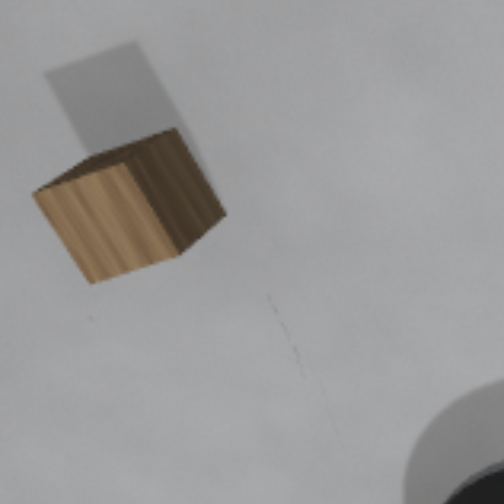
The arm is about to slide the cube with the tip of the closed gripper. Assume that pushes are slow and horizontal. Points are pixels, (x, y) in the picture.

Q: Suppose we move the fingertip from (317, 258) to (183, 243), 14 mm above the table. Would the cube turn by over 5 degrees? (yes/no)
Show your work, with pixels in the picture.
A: In the picture, it goes mostly left.
The center of mass is at (133, 205). Projected to the push's height, it's at (129, 207).
The push's line passes below the center of mass.
Pushing left, below the center of mass, turns it clockwise.
Answer: yes
